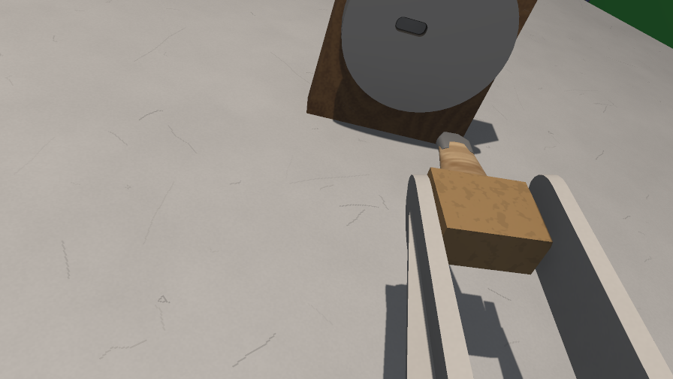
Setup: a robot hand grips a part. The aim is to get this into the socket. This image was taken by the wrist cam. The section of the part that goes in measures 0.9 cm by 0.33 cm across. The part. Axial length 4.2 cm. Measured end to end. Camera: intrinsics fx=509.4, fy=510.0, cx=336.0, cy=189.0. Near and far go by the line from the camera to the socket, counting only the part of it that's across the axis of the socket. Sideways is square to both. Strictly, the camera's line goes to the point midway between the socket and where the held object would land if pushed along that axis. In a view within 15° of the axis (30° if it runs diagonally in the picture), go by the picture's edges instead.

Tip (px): x=450, y=135
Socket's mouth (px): x=411, y=26
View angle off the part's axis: 38°
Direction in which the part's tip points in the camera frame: [-0.04, -0.66, 0.75]
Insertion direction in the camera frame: [0.00, -0.66, 0.75]
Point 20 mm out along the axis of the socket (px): x=418, y=54
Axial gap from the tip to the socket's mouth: 49.5 mm
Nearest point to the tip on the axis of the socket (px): x=432, y=106
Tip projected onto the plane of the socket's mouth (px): x=426, y=52
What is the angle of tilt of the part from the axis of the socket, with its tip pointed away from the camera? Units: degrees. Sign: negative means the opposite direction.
-1
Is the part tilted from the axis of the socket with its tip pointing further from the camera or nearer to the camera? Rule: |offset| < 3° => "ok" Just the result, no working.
ok
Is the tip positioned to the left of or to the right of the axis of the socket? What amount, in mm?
Right, 2.5 mm
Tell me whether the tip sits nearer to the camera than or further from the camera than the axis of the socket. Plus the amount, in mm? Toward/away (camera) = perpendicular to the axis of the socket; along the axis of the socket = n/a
Further, 10.6 mm
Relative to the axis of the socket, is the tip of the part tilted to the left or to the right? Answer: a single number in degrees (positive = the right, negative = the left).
-2
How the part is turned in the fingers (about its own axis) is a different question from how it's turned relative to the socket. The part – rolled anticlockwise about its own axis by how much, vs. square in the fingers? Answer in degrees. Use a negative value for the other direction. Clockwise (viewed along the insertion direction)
-13
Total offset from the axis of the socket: 10.9 mm
